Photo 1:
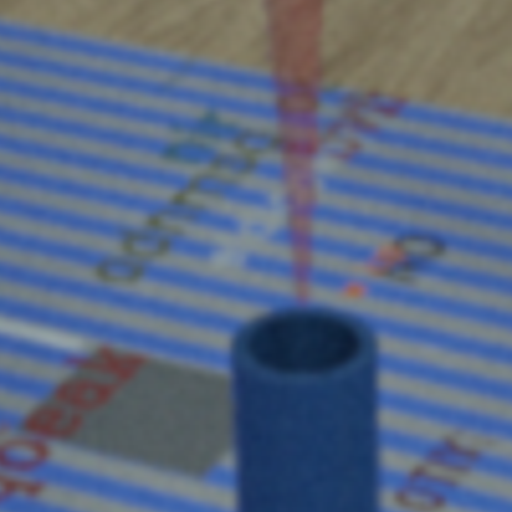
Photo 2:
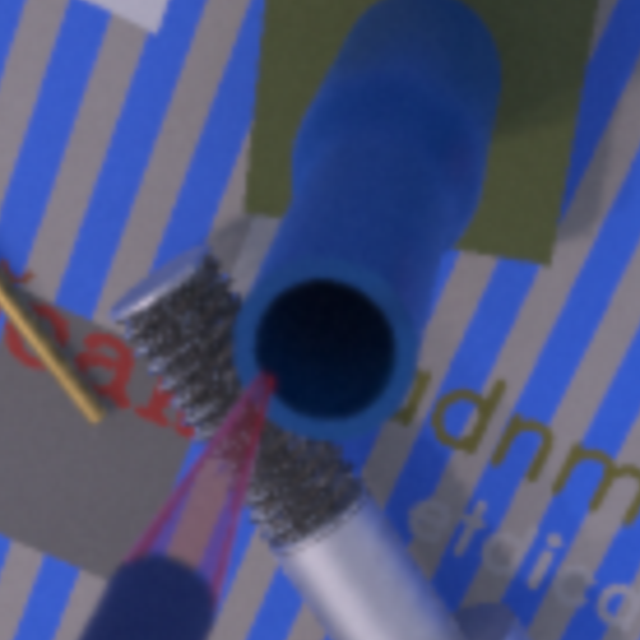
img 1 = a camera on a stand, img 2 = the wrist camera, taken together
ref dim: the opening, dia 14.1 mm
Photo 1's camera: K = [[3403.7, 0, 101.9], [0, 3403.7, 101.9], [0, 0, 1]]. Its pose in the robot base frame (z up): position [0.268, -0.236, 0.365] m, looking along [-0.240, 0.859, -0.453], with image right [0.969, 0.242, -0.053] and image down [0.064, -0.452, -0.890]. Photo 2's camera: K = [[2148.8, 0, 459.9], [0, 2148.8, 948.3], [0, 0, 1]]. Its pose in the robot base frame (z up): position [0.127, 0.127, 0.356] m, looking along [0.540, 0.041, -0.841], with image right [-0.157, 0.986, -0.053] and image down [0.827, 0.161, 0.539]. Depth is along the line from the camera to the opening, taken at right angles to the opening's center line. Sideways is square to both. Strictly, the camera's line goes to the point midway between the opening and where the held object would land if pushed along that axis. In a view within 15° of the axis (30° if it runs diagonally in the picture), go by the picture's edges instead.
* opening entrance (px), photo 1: (303, 344)
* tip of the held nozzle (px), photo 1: (302, 301)
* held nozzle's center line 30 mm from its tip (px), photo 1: (295, 79)
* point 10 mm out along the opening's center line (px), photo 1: (301, 273)
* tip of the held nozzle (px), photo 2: (264, 382)
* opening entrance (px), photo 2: (325, 350)
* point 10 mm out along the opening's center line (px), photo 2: (314, 383)
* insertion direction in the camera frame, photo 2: [0.05, -0.54, 0.84]
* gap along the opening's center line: 9 mm
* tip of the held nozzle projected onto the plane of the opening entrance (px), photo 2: (275, 352)
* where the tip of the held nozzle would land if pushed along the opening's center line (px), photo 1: (304, 365)

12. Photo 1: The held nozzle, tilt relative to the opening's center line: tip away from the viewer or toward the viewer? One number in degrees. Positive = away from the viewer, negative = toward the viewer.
1

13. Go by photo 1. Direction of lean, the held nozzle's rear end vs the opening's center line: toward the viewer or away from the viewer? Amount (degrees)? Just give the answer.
toward, 1 degree

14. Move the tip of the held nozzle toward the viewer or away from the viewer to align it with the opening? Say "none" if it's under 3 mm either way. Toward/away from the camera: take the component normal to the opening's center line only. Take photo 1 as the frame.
away

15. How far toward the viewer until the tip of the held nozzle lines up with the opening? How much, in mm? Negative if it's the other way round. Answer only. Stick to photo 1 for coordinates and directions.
-5

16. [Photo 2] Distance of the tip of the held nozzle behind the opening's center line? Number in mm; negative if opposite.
2
